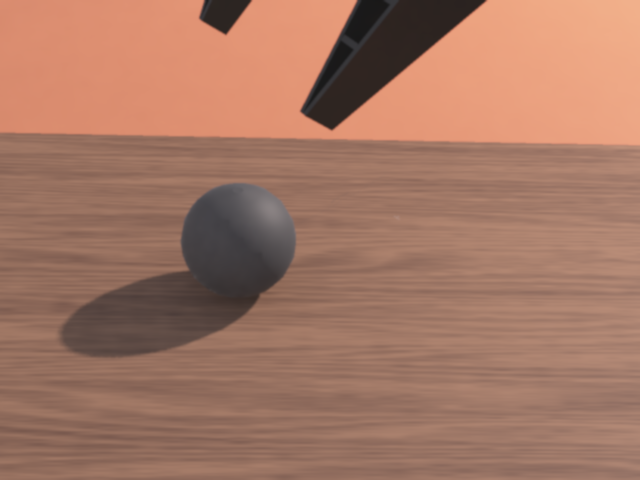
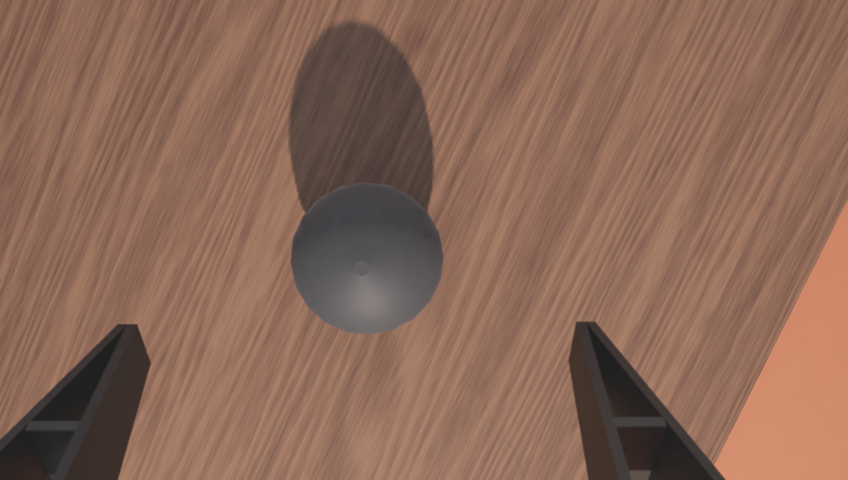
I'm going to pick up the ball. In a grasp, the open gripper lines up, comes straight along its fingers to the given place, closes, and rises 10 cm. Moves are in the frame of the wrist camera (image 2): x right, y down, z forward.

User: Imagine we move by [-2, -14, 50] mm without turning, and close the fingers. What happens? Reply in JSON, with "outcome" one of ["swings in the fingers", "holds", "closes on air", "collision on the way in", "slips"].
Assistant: {"outcome": "holds"}

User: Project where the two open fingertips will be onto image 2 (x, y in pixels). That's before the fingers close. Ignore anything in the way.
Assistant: [216, 257] and [524, 256]

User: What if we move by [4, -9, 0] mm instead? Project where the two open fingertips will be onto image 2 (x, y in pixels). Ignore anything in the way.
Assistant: [166, 288] and [593, 286]

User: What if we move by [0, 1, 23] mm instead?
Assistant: [186, 330] and [549, 328]

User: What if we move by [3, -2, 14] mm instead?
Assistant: [188, 325] and [574, 323]

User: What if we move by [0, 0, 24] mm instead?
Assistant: [188, 327] and [548, 325]

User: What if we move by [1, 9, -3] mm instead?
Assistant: [142, 399] and [579, 396]

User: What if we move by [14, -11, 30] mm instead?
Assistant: [263, 273] and [610, 271]
